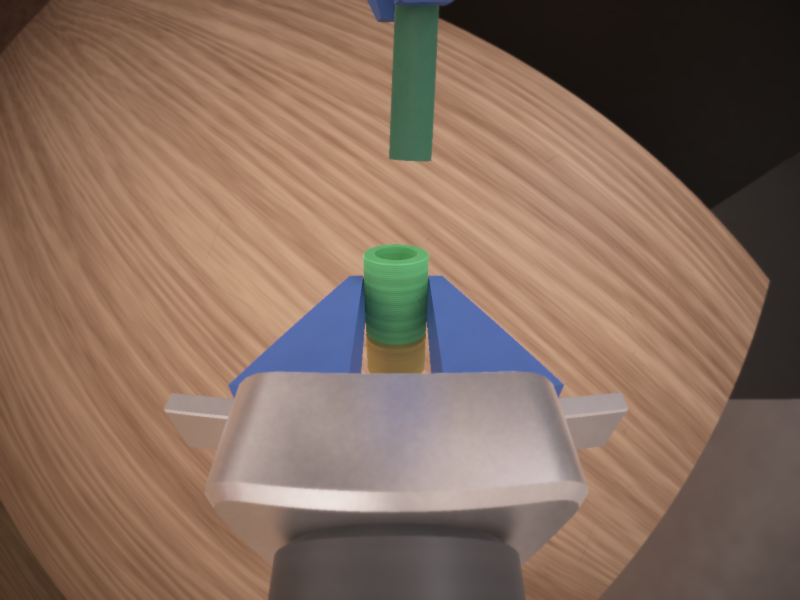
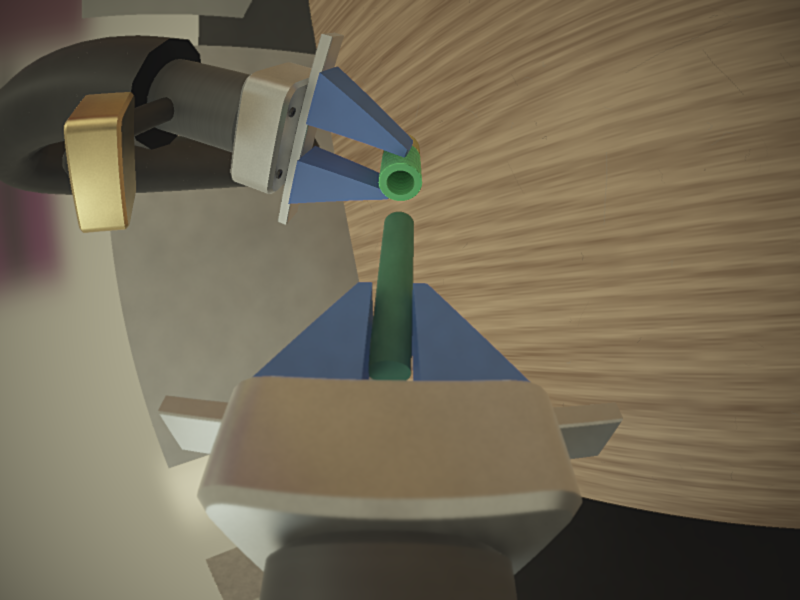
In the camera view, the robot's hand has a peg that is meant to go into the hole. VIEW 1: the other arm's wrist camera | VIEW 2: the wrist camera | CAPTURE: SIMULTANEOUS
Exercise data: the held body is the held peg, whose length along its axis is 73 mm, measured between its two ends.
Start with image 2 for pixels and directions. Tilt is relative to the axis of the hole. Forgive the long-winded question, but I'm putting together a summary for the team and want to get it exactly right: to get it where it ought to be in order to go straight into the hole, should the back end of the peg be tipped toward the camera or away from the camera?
Toward
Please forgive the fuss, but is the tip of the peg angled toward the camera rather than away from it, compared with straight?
Yes
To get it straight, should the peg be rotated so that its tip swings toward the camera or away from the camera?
Away from the camera
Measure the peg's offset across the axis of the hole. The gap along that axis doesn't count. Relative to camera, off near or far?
Far
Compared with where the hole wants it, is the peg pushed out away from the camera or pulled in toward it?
Pushed out
